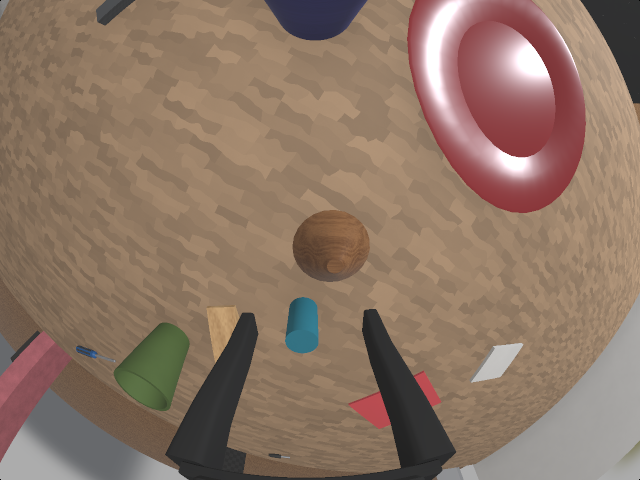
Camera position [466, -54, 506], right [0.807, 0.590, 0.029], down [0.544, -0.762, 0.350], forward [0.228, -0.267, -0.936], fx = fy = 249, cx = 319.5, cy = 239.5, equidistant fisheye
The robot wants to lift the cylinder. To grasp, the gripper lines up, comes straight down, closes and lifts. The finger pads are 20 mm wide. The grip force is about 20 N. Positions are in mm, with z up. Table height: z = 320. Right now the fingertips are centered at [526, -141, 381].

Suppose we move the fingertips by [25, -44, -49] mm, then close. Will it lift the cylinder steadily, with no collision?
No.

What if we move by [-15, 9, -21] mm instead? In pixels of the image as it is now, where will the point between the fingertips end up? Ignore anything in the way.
[298, 286]

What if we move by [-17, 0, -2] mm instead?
[287, 310]

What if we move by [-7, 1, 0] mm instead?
[300, 318]

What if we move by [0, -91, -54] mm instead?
[258, 344]

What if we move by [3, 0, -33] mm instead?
[313, 298]

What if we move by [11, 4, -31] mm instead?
[324, 301]

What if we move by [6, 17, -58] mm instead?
[327, 269]
